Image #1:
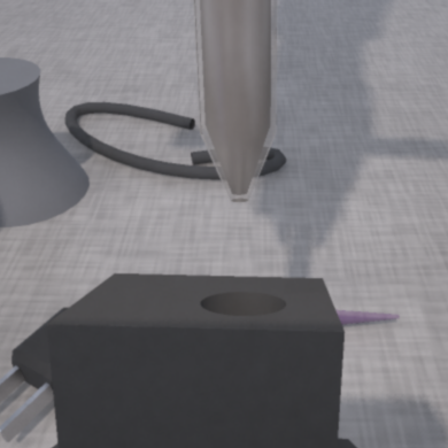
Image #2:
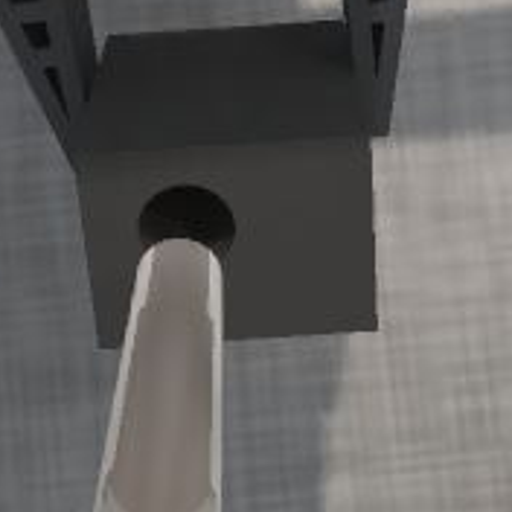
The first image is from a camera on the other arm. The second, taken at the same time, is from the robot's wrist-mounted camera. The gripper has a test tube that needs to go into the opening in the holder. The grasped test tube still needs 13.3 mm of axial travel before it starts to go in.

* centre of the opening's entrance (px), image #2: (186, 229)
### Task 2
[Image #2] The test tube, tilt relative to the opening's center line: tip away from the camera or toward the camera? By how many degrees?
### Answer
away, 8 deg
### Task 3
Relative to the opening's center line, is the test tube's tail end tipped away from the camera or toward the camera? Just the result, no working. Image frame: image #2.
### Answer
toward
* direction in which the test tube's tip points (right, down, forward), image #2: [-0.04, -0.25, 0.97]
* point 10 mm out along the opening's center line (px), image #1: (244, 224)
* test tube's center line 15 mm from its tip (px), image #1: (236, 55)
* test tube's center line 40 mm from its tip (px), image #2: (164, 441)
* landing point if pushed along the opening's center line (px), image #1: (238, 312)
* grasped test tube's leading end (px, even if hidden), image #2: (181, 252)
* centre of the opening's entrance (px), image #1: (243, 303)
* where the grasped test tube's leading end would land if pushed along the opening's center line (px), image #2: (186, 196)
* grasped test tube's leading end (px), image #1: (239, 200)
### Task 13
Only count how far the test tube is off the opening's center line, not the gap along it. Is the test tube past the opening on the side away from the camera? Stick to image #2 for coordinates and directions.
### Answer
No
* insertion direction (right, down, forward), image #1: [-0.02, 0.97, 0.25]
